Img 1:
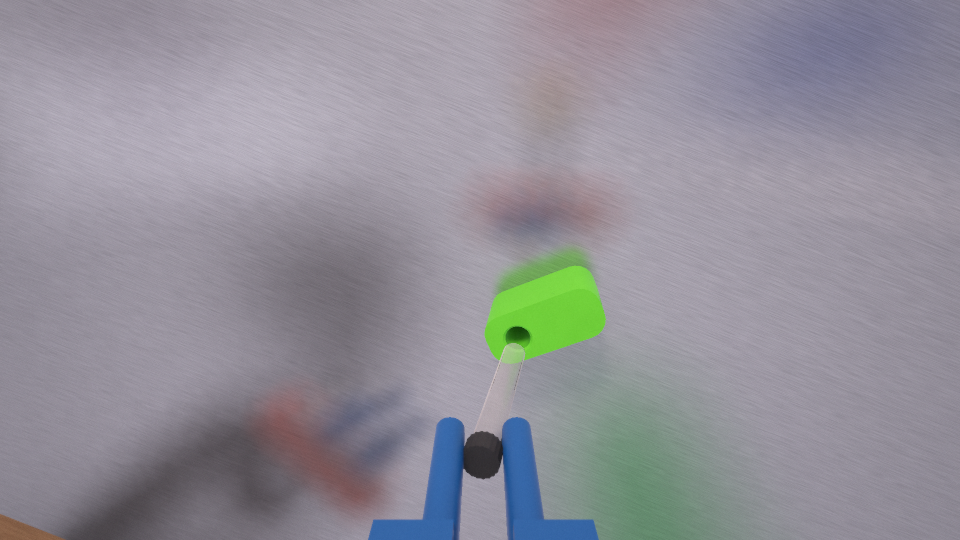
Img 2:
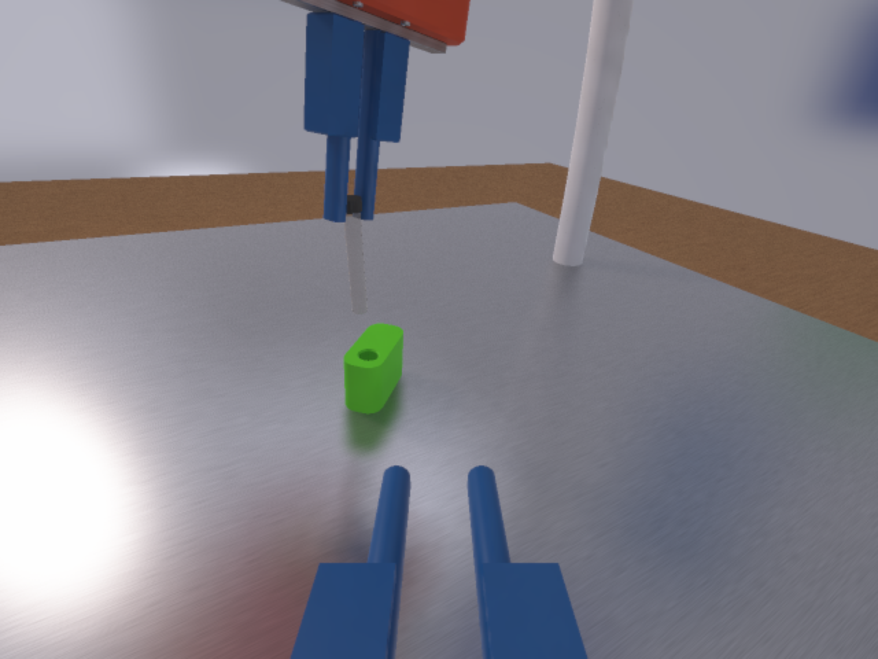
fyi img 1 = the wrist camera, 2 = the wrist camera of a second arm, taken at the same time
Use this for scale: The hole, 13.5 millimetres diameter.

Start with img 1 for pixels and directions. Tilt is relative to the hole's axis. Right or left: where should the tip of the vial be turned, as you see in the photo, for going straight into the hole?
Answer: left
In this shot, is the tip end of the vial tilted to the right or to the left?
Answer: It's tilted to the right.
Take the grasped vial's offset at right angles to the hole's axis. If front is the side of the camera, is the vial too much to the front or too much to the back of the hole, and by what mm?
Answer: Too much to the front, 8.3 mm.
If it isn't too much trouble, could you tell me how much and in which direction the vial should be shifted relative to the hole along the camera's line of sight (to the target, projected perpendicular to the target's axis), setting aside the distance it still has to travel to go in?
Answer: 8.3 mm away from the camera
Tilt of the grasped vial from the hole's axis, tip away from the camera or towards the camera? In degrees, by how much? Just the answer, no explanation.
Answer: 0°
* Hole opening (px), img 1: (517, 339)
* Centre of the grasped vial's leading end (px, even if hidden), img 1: (514, 352)
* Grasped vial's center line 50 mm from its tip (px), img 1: (495, 413)
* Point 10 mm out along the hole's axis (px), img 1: (516, 347)
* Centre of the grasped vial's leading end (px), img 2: (360, 311)
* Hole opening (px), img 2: (368, 354)
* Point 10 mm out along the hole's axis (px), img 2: (368, 342)
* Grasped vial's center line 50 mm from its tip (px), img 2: (354, 242)
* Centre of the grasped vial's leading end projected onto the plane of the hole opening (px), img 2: (360, 350)
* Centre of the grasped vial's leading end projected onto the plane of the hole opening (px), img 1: (518, 324)
